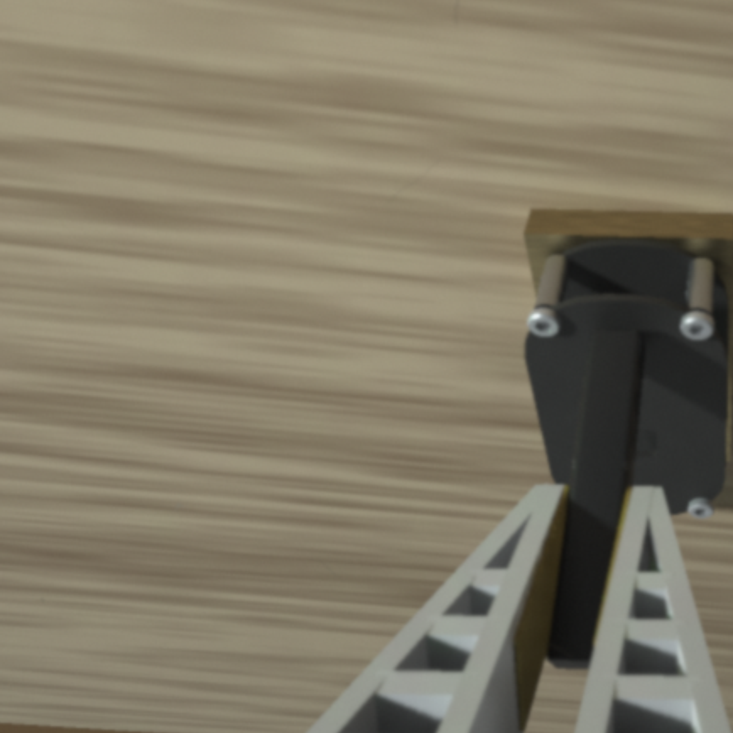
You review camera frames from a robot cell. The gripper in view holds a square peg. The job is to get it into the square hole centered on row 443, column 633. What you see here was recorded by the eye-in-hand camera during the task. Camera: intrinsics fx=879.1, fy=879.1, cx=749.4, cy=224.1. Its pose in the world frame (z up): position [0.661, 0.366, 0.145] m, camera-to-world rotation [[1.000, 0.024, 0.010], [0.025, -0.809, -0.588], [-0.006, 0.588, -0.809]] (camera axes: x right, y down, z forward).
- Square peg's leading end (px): (618, 340)
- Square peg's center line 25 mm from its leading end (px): (603, 471)
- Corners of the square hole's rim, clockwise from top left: (608, 429), (656, 430), (658, 457), (612, 456)
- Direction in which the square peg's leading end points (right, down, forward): [0.02, -0.83, 0.56]
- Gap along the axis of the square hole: 1.3 mm
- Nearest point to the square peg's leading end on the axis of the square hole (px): (633, 448)
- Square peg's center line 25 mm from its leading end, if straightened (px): (600, 454)
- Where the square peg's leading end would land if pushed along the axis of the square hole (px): (619, 335)
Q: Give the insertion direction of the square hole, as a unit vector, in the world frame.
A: [0.00, 0.10, -1.00]
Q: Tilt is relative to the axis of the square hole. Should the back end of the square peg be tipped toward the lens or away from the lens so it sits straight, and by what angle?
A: Toward the lens, 14°
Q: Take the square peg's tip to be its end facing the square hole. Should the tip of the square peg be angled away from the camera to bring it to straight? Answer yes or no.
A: yes
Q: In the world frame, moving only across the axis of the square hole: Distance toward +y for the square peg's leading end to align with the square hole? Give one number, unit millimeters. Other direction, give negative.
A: -35.0
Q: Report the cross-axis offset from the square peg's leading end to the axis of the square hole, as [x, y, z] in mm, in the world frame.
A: [0.5, -35.0, -3.5]
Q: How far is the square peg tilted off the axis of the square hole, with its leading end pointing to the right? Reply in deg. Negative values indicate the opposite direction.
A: -2
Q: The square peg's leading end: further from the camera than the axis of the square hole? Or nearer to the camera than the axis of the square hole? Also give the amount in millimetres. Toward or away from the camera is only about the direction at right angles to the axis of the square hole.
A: 34.7 mm nearer
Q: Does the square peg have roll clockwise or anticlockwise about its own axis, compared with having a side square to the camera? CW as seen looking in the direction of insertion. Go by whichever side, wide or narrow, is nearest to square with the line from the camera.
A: Anticlockwise
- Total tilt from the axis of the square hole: 14°
